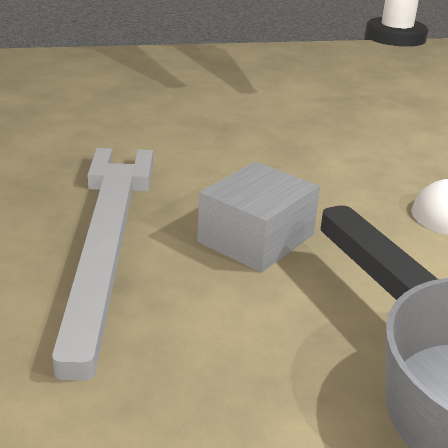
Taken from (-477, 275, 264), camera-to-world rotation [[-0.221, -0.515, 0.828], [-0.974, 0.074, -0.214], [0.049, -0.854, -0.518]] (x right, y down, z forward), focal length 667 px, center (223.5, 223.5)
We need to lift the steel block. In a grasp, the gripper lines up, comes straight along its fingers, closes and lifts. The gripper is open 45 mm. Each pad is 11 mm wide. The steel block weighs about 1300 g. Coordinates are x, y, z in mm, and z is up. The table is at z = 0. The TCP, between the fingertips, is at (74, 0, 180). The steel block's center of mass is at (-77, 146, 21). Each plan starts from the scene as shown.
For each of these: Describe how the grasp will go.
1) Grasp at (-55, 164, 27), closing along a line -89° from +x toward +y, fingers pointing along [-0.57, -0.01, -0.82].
A finger hits the steel block on the way in.
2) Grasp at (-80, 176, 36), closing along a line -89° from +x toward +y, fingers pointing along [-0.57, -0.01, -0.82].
A finger hits the steel block on the way in.
